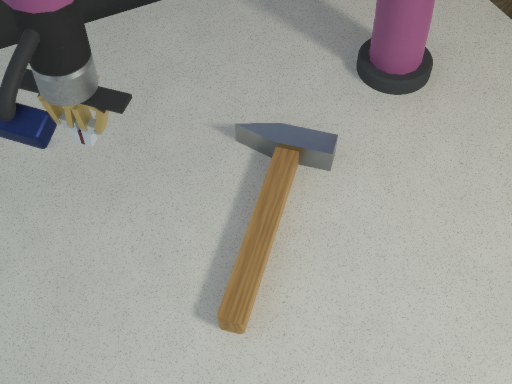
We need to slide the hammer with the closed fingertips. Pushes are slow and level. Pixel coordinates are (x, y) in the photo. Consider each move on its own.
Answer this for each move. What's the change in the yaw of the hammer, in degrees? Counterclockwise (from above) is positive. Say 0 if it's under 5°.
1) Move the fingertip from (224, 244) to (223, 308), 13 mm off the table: 0
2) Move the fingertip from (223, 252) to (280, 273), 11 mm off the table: 20
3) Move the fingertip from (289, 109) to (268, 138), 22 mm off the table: 19
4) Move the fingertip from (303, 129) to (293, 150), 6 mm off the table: 0
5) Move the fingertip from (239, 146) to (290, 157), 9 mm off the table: 0
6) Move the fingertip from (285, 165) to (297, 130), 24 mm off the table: 0
